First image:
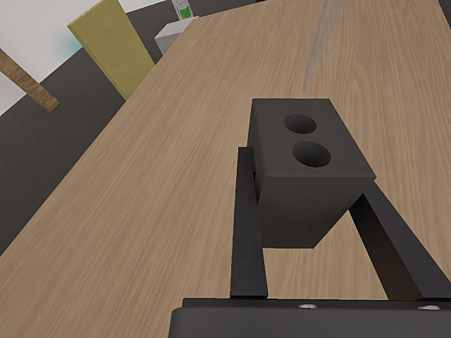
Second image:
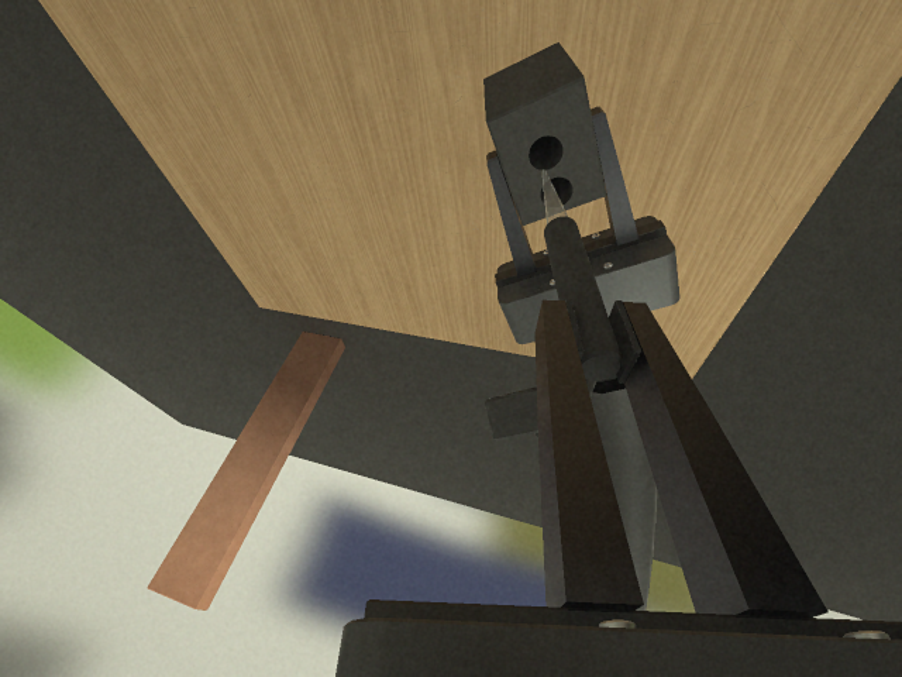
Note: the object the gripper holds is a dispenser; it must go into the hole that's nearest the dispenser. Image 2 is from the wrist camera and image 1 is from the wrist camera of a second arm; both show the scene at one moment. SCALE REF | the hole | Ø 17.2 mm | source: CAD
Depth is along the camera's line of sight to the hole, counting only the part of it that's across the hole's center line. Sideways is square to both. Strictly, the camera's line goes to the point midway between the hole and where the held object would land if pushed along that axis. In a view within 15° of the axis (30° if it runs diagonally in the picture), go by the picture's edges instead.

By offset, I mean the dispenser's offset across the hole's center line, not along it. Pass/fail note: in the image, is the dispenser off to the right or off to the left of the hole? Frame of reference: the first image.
Off to the left
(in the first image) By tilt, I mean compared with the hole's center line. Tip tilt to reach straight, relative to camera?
2° toward the camera.
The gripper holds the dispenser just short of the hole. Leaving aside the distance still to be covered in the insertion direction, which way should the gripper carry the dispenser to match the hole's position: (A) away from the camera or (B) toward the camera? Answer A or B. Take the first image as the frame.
A
